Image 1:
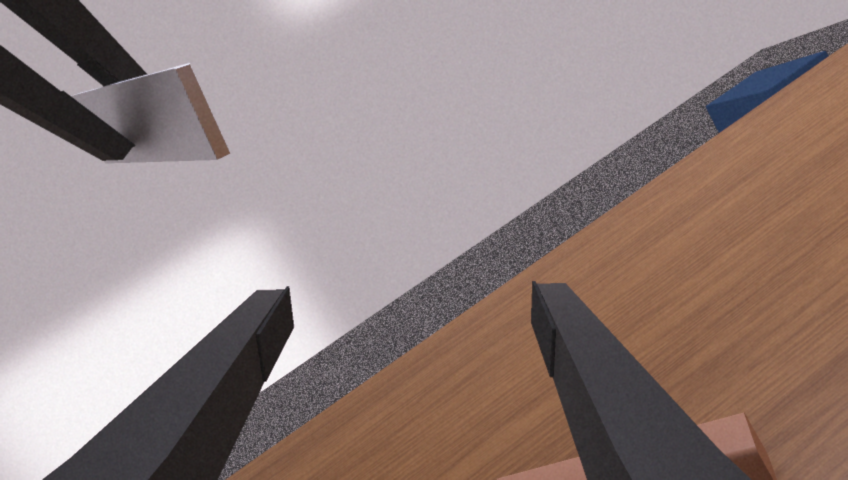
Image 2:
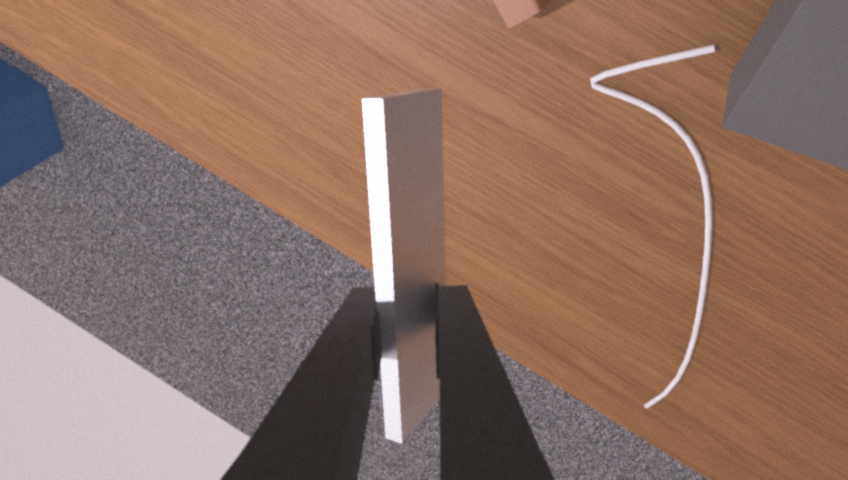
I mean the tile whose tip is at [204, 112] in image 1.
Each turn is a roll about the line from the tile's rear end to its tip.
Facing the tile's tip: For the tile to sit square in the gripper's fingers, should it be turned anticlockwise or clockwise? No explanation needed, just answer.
Anticlockwise
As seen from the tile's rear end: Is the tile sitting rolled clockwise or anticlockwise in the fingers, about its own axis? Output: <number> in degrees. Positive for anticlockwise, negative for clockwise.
27
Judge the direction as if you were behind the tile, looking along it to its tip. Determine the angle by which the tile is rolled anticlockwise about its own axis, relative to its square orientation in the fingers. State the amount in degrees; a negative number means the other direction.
27
